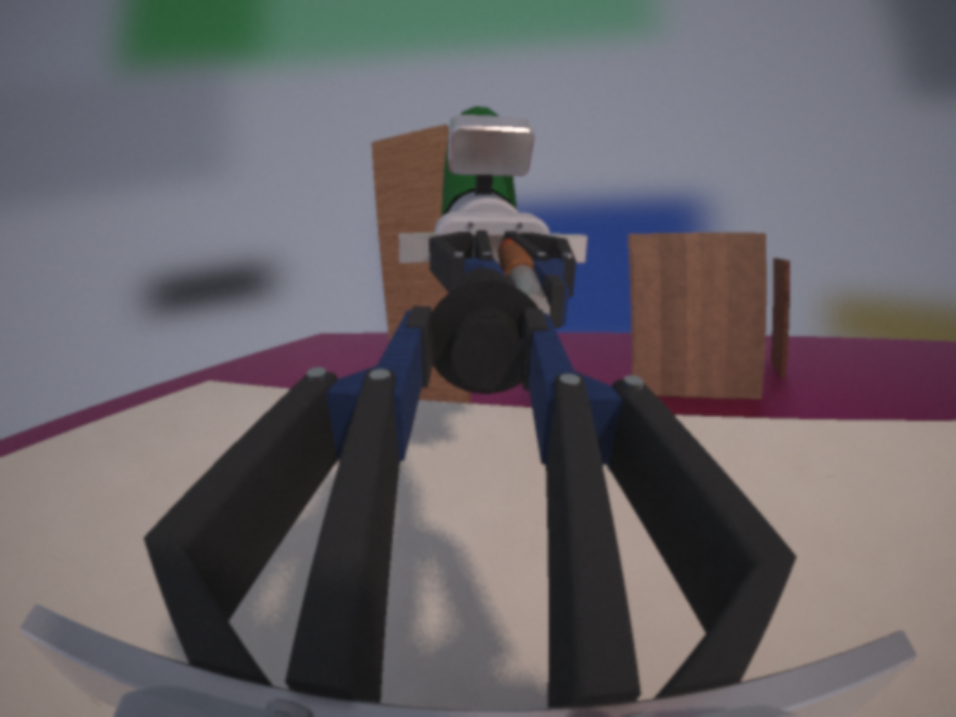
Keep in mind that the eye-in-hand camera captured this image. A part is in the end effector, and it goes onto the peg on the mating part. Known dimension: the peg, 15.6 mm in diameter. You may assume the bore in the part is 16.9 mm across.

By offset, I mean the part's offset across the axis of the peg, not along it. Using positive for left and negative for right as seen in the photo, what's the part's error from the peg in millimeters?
+20 mm
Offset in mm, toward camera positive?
12 mm
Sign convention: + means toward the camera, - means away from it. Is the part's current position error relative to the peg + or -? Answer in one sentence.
The error is +.
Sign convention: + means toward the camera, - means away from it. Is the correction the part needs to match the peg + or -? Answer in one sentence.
The correction is -.
